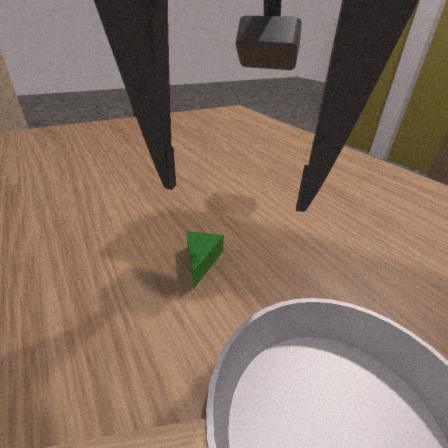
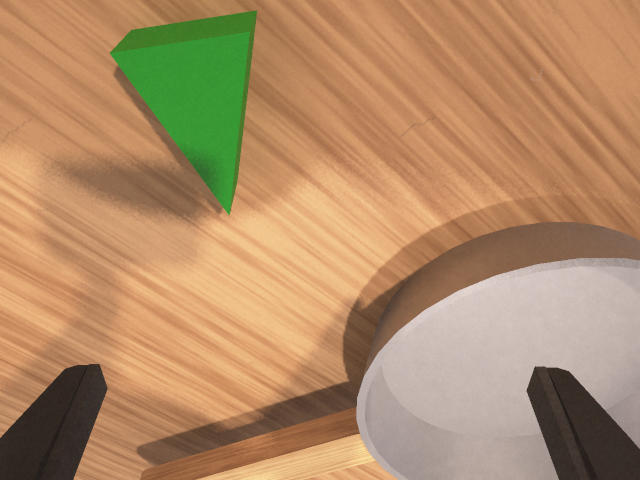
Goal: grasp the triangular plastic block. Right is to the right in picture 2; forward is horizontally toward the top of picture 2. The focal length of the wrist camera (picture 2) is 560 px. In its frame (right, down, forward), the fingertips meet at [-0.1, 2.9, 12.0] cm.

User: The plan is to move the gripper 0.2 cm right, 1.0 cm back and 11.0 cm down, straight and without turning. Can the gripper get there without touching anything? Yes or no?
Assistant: No
